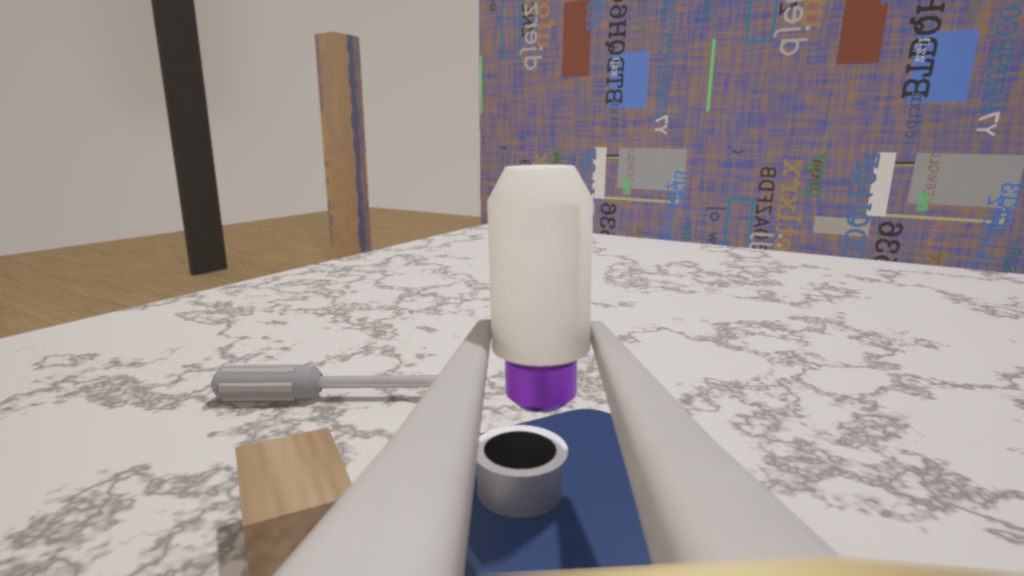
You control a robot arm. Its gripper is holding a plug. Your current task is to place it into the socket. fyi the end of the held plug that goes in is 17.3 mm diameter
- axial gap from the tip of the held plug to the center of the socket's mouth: 12 mm
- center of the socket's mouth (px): (520, 449)
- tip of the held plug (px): (540, 400)
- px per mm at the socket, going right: 4.1
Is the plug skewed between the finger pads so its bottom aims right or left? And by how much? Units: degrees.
2° right
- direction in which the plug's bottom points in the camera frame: [0.02, 0.97, 0.26]
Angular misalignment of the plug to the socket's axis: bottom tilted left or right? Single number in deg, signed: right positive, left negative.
1
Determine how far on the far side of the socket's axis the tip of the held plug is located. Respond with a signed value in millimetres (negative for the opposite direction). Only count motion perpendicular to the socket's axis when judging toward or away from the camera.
2
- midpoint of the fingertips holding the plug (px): (540, 326)
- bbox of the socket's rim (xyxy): [483, 430, 556, 469]
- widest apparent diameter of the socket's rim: 73 px
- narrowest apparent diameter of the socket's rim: 39 px
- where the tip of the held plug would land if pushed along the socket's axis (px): (539, 445)
